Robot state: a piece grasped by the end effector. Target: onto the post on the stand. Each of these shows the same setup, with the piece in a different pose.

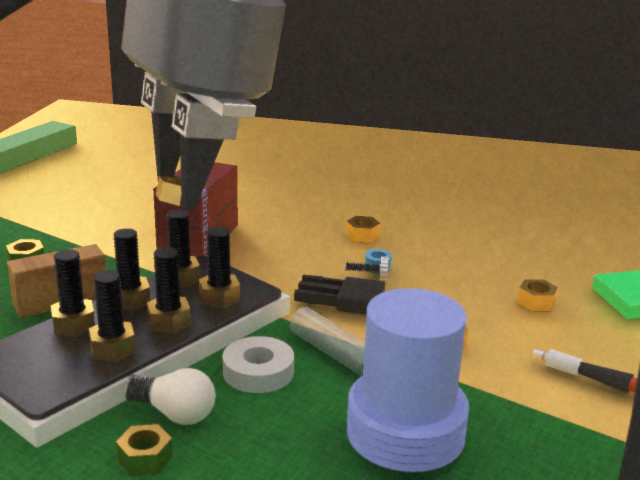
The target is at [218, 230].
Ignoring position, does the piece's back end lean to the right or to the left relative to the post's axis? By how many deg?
13° right
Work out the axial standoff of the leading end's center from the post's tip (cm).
1.20

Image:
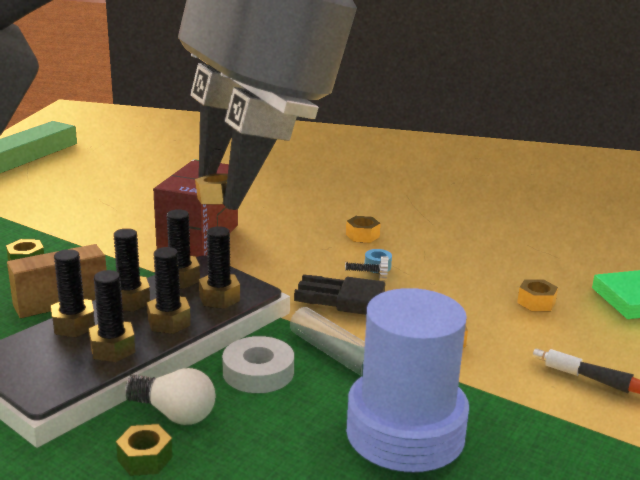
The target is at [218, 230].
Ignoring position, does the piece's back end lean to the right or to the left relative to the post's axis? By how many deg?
6° left
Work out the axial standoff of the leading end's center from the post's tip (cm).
1.91

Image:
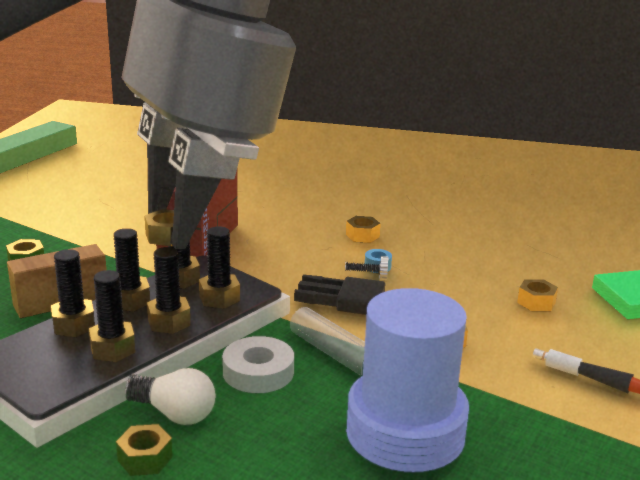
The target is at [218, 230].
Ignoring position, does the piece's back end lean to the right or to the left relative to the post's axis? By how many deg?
1° right
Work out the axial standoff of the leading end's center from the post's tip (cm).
0.15

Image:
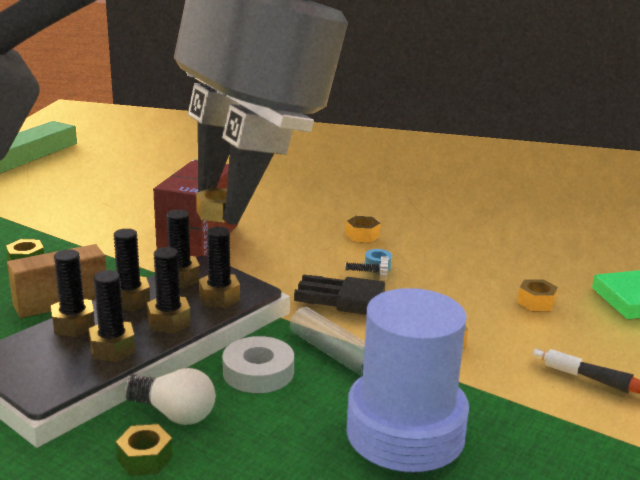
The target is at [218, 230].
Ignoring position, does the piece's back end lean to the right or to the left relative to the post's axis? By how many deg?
0°
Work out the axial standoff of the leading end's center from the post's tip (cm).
0.92

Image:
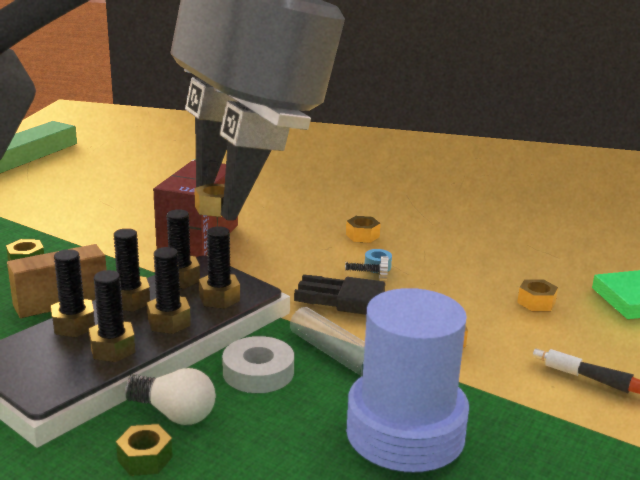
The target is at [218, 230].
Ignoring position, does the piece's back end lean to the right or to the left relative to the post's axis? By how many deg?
1° right
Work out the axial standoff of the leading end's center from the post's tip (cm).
1.11

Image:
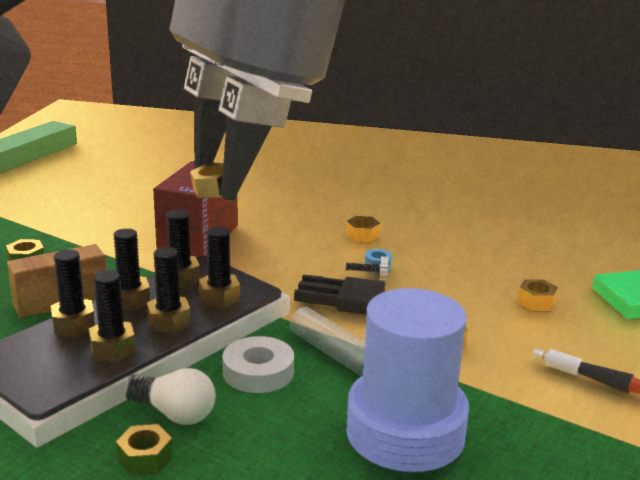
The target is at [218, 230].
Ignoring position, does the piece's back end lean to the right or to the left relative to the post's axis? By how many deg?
8° left
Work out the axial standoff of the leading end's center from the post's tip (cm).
2.34

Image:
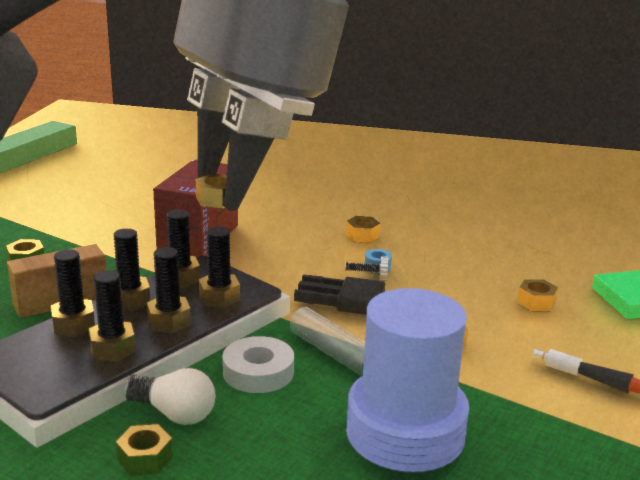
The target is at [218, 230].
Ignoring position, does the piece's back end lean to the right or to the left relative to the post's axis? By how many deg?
0°
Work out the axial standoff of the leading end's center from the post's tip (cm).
1.67
